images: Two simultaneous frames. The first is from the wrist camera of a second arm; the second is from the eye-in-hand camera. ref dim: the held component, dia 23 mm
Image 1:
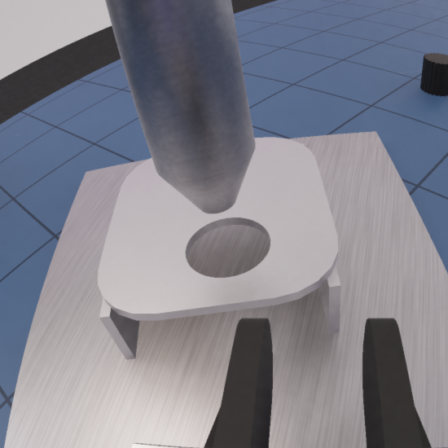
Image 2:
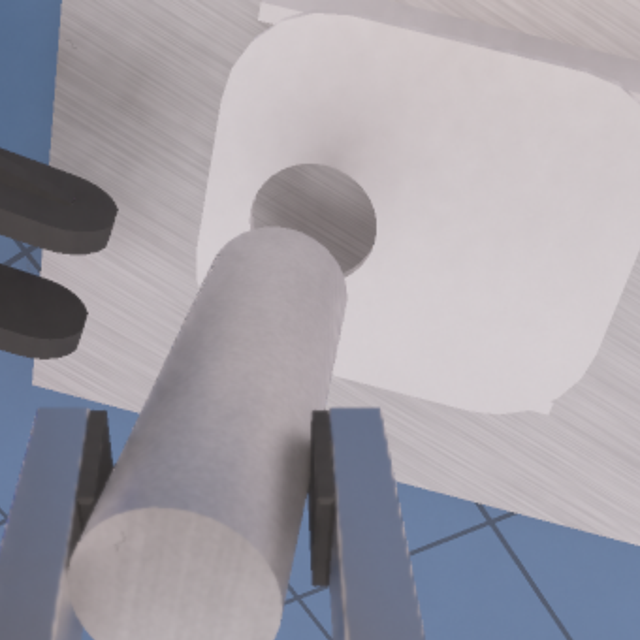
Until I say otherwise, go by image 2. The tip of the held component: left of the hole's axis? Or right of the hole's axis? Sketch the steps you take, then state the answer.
Leading end at [286, 261], hole at [312, 225]
Gap along the axis ≈ 16.3 mm
Pushed straight in, it lands at [302, 224]
Its miss has a component of 10.2 px left
Scale that way ≈ 5.48 px/mm
Offset = 10.2 / 5.48 = 1.9 mm
So: left

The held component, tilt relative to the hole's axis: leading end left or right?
left

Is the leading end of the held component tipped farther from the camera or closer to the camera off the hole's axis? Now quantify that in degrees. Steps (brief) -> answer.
If it were straight, the held component would be seen about 27° from end-on
It's seen about 24° from end-on
Its tail end leans 27 - 24 = 3° closer to the camera, so its leading end points farther from the camera
So: farther, 3°

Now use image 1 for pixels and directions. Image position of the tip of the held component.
[217, 202]

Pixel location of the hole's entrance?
[227, 245]

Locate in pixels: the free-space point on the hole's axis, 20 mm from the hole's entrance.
[214, 185]

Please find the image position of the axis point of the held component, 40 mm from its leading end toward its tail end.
[178, 43]

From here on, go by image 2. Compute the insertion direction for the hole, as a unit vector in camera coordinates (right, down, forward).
[0.20, -0.55, 0.81]

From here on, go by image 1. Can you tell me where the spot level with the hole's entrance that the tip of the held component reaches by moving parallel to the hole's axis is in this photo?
[228, 250]

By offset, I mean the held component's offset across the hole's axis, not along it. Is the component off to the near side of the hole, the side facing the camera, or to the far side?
near

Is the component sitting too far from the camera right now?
No
